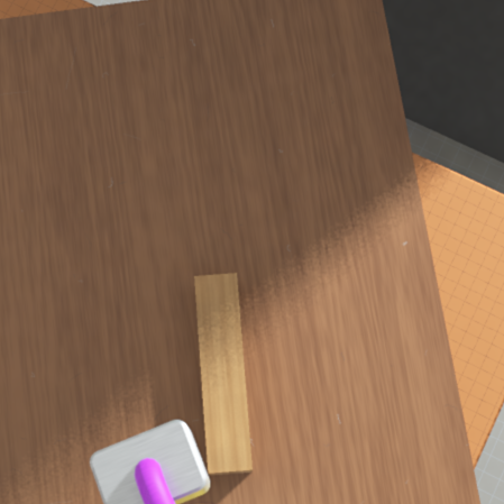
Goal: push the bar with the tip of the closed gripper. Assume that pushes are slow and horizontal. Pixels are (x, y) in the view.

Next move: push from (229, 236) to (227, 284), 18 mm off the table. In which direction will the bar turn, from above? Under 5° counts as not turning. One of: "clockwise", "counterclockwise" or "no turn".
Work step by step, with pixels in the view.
In the view, it goes mostly down.
The center of mass is at (223, 373).
The push's line passes through the center of mass.
Pushing down, through the center of mass, slides it with almost no turn.
Answer: no turn
